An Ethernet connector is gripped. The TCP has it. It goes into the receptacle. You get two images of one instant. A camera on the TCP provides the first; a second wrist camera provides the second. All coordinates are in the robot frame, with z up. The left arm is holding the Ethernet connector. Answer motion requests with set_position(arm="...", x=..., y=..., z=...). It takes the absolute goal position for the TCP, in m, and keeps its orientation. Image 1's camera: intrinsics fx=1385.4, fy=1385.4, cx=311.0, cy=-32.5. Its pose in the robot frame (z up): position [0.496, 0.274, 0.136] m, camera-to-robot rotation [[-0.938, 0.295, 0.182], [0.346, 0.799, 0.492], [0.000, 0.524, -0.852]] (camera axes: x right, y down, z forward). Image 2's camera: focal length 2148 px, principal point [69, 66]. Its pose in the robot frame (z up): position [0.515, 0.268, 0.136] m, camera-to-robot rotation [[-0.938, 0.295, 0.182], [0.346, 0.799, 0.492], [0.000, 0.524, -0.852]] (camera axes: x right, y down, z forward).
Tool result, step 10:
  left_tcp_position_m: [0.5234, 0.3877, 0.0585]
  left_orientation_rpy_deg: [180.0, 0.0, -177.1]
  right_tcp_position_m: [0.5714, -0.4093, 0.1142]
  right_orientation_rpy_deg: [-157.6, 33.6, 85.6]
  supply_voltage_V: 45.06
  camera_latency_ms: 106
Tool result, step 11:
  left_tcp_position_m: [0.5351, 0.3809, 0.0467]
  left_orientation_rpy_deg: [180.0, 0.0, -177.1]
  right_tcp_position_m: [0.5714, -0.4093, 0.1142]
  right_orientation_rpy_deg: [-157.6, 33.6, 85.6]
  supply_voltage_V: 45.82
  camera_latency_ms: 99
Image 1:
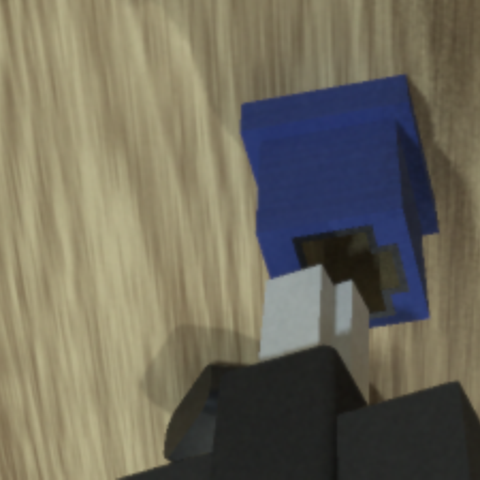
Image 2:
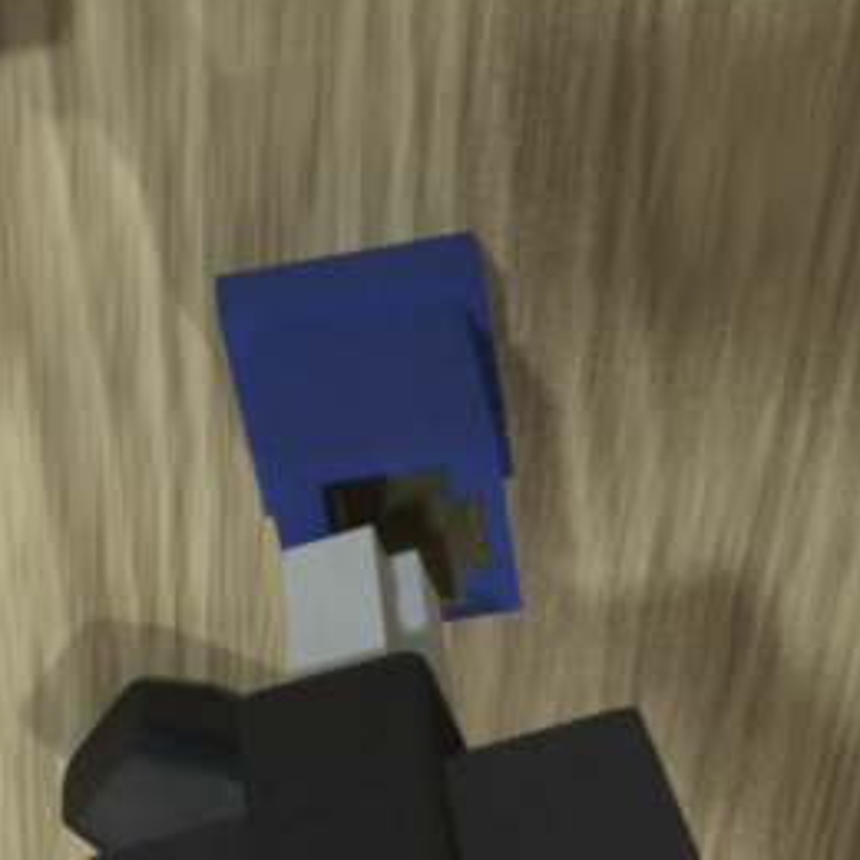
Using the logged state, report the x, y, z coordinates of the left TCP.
[0.5351, 0.3809, 0.0467]
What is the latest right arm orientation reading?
[-157.6, 33.6, 85.6]
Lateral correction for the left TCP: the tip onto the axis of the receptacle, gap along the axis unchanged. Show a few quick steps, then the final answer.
Now at [0.5351, 0.3809, 0.0467]
Move by [-0.0036, -0.0001, 0.0000]
x: 0.5351 - 0.0036 = 0.5315
y: 0.3809 - 0.0001 = 0.3808
z: 0.0467 + 0.0000 = 0.0467
Final answer: set_position(arm="left", x=0.5315, y=0.3808, z=0.0467)
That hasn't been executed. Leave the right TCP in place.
set_position(arm="right", x=0.5714, y=-0.4093, z=0.1142)
